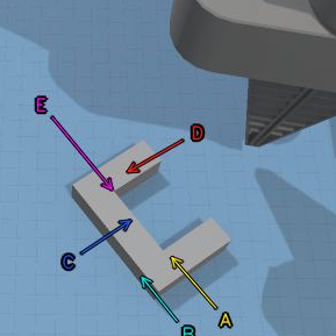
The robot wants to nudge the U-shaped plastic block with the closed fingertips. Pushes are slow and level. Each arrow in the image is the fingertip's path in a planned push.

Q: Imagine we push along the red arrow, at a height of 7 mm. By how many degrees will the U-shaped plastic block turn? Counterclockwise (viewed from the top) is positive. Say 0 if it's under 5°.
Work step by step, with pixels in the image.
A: The push goes from (182, 140) to (128, 171).
In the image, it goes mostly left.
The center of mass is at (141, 222).
The push's line passes above the center of mass.
Pushing left, above the center of mass, turns it counterclockwise.
Answer: 20
